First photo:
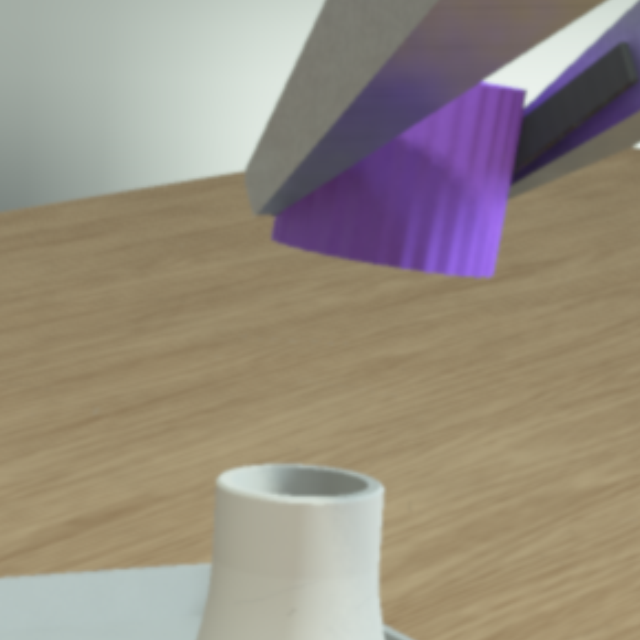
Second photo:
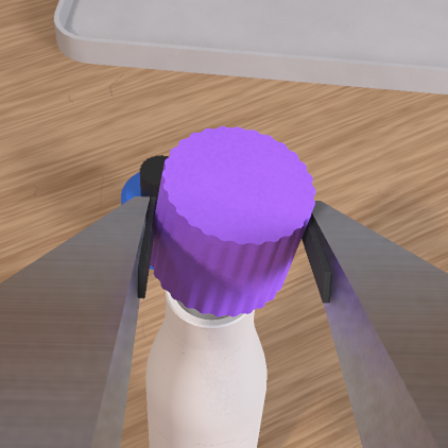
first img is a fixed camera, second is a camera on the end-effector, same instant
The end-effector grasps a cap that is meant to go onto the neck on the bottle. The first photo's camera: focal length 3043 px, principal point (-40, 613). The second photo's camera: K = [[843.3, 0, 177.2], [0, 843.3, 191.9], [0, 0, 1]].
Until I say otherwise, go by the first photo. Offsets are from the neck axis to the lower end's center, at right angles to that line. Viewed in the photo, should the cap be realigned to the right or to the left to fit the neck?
Left
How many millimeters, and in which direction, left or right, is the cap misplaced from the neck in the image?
8 mm, right
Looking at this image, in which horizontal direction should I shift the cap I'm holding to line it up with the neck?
To the left.
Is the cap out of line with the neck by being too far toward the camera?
Yes
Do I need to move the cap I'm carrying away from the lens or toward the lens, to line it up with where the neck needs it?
I need to move it away from the lens.
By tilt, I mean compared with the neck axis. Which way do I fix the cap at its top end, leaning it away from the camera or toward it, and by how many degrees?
Toward the camera, 4°
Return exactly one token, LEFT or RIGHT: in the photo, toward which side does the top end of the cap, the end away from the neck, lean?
RIGHT
